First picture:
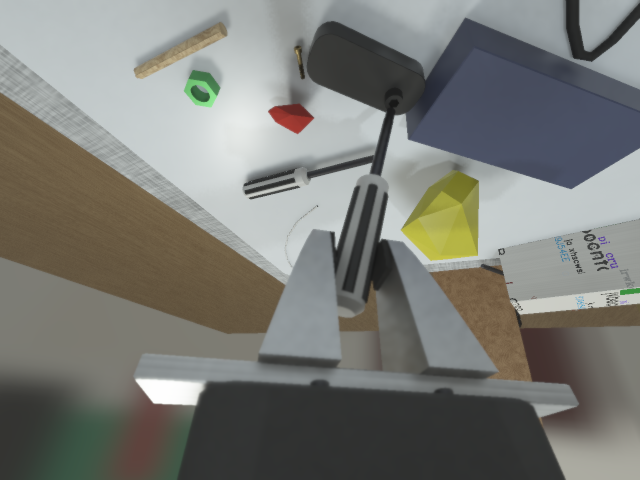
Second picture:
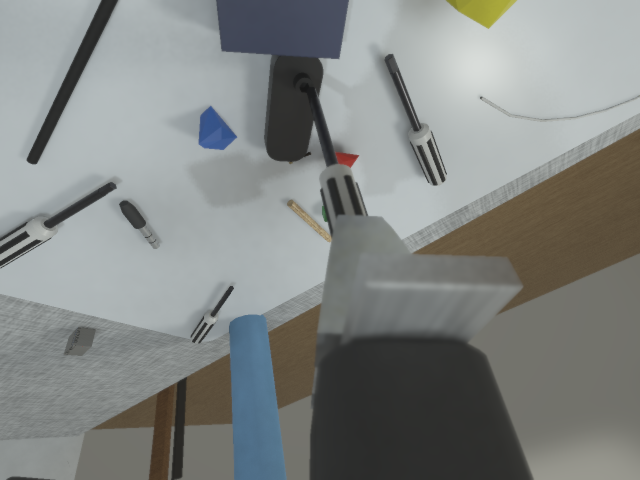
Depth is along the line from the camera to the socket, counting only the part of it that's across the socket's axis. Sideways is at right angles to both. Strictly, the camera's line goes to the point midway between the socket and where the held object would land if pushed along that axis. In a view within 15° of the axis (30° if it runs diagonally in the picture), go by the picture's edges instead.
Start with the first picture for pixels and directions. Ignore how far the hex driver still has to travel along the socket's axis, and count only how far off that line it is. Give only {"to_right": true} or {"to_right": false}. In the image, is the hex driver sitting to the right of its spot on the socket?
{"to_right": false}

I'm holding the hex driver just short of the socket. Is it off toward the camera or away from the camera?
It's off away from the camera.

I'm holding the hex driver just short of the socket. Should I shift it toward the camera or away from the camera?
I should shift it toward the camera.

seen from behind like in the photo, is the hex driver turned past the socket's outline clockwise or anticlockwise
anticlockwise

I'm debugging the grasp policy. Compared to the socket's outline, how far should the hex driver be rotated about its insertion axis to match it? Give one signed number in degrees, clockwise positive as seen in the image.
9.8°

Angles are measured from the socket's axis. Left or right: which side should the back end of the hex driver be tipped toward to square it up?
Right

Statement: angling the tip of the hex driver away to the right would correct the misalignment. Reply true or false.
false

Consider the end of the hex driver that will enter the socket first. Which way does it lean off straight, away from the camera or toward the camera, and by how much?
Away from the camera, 6.4°
